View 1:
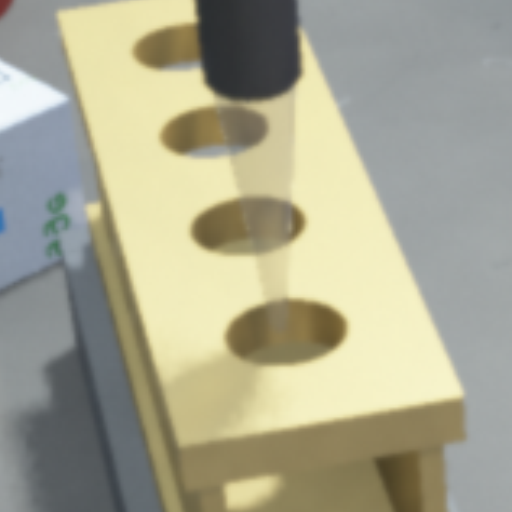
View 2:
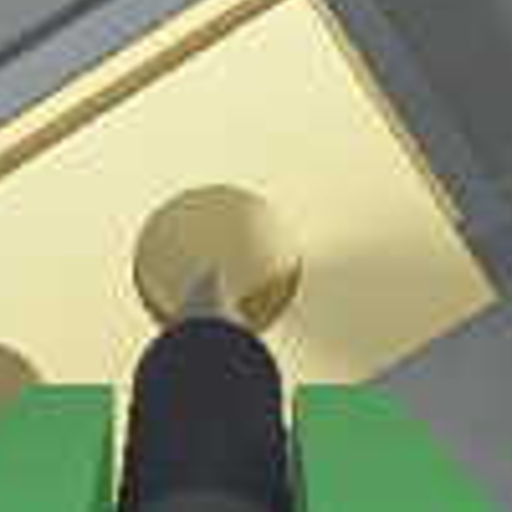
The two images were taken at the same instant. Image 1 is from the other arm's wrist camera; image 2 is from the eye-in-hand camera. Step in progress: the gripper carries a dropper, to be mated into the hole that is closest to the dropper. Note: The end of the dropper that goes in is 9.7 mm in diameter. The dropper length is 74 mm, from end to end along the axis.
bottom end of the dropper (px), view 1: [279, 327]
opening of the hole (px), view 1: [286, 332]
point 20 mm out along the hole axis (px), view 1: [271, 186]
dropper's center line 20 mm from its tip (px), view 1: [264, 181]
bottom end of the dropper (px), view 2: [209, 279]
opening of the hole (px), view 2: [216, 266]
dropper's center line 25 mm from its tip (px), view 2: [207, 358]
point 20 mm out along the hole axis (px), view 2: [217, 326]
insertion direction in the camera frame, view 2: [-0.01, -0.16, 0.99]
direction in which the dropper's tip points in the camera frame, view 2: [0.00, -0.16, 0.99]
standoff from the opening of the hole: 0 mm
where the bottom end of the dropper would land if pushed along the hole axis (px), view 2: [209, 278]
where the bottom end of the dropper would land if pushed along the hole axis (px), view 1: [279, 328]
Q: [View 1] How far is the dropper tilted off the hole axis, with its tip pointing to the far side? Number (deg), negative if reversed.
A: 0
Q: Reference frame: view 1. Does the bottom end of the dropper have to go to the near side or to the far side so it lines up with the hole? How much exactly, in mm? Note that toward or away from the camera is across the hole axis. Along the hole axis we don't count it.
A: 1 mm to the near side
